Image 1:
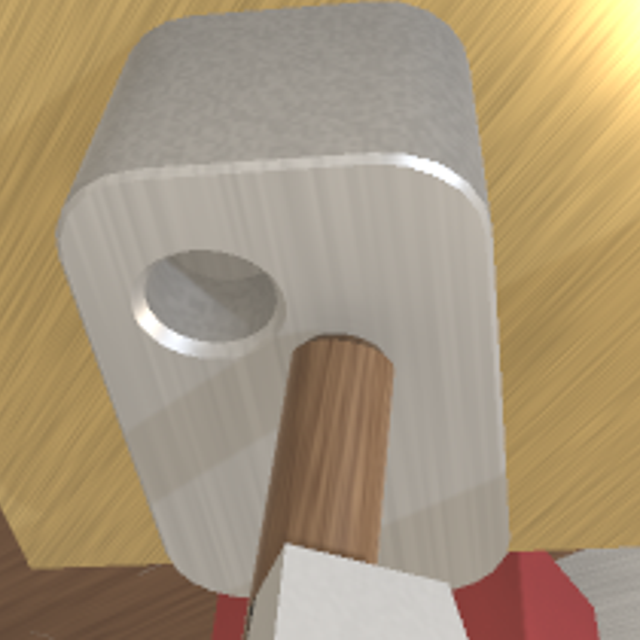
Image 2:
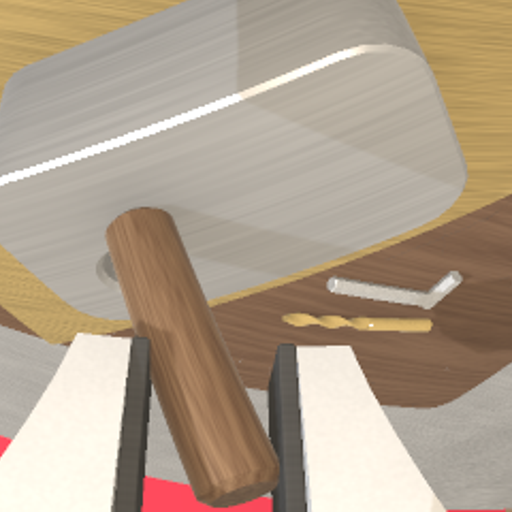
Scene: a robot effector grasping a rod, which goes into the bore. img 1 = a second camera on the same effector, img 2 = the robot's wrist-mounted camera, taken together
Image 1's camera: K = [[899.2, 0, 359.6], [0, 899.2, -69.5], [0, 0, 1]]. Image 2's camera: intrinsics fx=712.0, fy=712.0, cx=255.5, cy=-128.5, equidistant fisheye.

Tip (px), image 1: (344, 351)
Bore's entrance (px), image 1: (208, 306)
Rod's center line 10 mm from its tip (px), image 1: (330, 456)
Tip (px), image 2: (137, 224)
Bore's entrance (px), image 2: (144, 271)
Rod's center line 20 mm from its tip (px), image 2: (177, 332)
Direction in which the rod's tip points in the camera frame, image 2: [-0.36, -0.39, 0.85]
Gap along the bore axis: 1.2 mm
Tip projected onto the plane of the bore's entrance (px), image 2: (138, 218)
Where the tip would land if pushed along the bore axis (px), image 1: (344, 341)
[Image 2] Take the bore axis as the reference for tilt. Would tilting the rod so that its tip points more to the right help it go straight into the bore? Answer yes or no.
yes
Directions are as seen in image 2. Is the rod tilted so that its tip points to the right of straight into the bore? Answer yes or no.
no
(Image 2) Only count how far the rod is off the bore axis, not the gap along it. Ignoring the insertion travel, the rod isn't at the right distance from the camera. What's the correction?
Move it farther from the camera.
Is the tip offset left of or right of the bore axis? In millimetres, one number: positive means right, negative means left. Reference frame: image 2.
-1.0
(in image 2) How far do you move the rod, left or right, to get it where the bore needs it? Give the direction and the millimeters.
1.0 mm right
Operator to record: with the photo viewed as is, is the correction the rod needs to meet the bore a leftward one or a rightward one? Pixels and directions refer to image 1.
Leftward
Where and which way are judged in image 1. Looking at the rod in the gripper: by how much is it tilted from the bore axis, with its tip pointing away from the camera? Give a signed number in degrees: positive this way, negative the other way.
-14
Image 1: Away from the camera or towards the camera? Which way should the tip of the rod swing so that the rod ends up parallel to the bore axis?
Away
